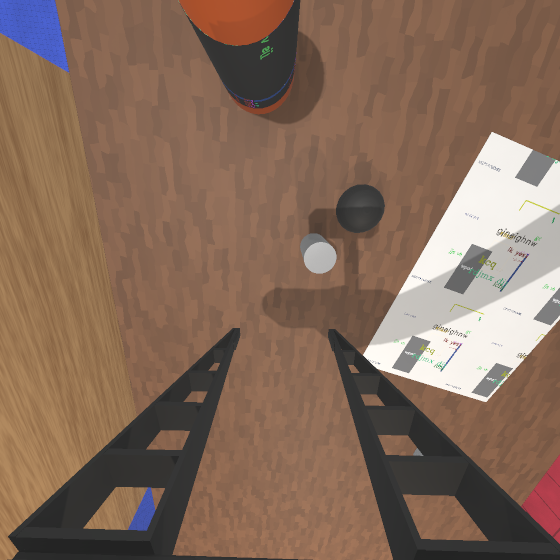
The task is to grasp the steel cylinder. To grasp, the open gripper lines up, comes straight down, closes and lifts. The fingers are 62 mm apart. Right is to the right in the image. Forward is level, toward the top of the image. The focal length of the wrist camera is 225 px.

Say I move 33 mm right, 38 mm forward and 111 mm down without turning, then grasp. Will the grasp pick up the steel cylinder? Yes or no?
Yes

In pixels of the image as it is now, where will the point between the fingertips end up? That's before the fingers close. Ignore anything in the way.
(314, 247)

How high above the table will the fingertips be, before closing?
14 mm
